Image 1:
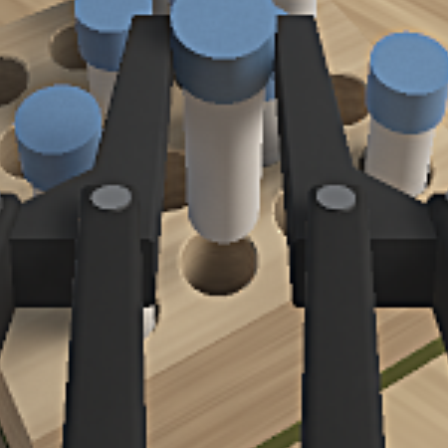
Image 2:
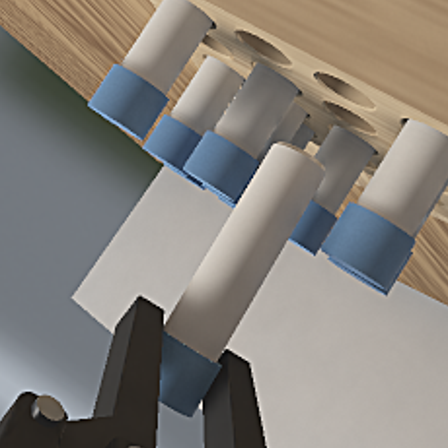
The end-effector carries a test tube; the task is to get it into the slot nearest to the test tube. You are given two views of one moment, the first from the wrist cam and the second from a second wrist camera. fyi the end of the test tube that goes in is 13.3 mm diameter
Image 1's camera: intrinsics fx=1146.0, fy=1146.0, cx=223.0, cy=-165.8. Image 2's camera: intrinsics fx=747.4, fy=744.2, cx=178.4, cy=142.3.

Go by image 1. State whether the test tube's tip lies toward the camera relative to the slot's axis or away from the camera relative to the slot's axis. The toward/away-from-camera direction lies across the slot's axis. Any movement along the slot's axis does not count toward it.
toward

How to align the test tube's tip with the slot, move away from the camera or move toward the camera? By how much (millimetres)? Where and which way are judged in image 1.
1.5 mm away

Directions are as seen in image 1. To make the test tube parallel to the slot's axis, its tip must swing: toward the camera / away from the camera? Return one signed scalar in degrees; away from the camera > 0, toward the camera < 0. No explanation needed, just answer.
-6

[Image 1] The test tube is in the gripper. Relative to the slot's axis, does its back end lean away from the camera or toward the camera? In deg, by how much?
6° toward
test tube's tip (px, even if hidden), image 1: (223, 212)
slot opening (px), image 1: (218, 259)
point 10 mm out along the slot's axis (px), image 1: (217, 229)
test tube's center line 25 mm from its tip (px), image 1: (223, 138)
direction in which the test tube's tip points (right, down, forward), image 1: [0.00, 0.73, 0.68]
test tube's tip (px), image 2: (300, 156)
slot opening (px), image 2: (344, 92)
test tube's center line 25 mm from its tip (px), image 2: (243, 253)
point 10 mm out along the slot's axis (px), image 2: (321, 129)
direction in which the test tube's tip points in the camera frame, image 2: [0.52, -0.83, 0.17]
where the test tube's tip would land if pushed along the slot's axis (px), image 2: (343, 89)
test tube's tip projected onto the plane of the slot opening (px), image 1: (223, 266)
